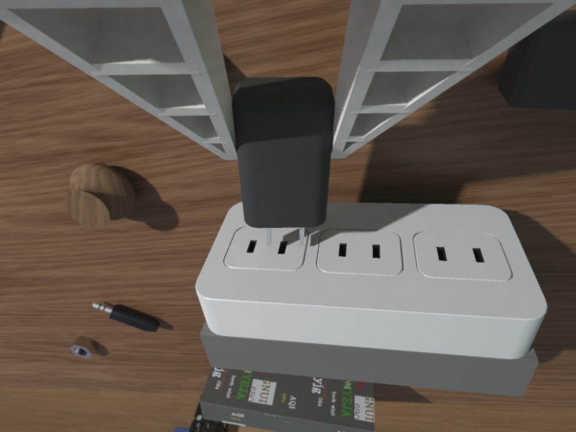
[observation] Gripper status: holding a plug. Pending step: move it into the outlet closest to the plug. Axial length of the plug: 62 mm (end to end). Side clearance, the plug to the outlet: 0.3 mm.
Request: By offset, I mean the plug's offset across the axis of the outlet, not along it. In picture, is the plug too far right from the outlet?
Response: Yes
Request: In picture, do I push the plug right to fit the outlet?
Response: No
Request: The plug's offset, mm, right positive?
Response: 7.5 mm
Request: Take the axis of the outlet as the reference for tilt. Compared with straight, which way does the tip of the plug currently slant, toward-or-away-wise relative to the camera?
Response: Away from the camera
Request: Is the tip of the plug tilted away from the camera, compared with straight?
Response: Yes
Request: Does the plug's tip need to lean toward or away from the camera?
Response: It needs to lean toward the camera.
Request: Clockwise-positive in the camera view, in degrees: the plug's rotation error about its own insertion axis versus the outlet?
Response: -9.7°
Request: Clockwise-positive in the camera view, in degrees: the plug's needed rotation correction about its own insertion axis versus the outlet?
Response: 9.7°
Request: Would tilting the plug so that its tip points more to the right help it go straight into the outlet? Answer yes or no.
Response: yes
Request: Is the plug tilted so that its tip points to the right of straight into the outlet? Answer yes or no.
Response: no
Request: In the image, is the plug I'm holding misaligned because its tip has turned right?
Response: No
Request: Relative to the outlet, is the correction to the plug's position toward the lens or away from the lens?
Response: Away from the lens
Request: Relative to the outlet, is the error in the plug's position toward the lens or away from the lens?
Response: Toward the lens
